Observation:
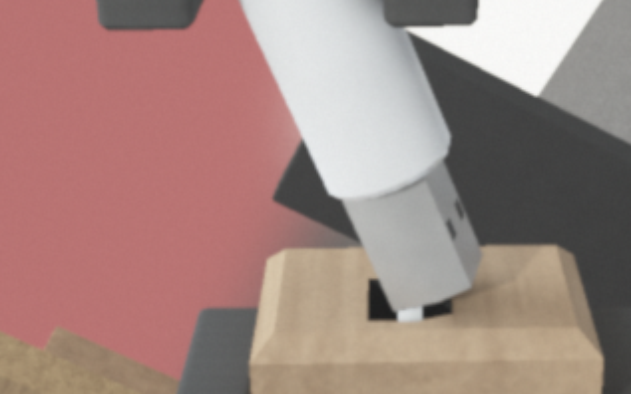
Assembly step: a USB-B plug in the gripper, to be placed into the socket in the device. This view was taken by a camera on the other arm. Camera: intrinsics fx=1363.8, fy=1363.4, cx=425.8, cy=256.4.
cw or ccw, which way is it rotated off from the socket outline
cw
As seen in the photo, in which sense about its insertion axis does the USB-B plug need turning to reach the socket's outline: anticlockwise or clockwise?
anticlockwise
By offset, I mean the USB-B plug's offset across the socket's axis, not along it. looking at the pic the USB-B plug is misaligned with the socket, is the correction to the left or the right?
to the left
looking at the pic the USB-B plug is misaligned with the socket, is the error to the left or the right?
to the right
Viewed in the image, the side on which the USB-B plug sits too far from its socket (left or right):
Right
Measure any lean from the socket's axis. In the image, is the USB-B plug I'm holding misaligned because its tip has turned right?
Yes
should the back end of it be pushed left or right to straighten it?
right
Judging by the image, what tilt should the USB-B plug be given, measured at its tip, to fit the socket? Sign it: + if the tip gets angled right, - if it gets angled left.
-22°
